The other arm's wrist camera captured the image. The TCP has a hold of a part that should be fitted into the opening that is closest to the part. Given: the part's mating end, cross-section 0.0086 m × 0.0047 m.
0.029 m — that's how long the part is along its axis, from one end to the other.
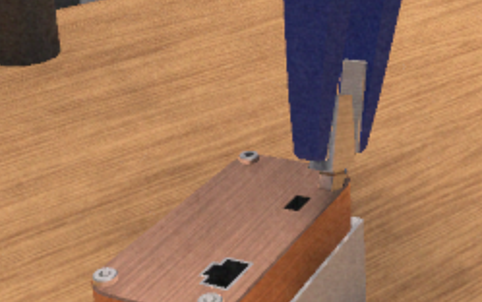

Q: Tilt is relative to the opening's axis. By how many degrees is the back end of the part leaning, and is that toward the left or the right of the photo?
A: 8°, toward the right.
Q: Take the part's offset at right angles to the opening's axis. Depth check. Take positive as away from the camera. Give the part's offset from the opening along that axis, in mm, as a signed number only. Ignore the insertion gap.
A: +2.5
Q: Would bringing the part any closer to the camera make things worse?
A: No
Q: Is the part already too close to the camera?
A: No
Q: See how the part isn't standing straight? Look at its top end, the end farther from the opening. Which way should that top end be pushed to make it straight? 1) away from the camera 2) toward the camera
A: 2
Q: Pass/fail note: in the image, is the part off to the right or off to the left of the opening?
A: Off to the right
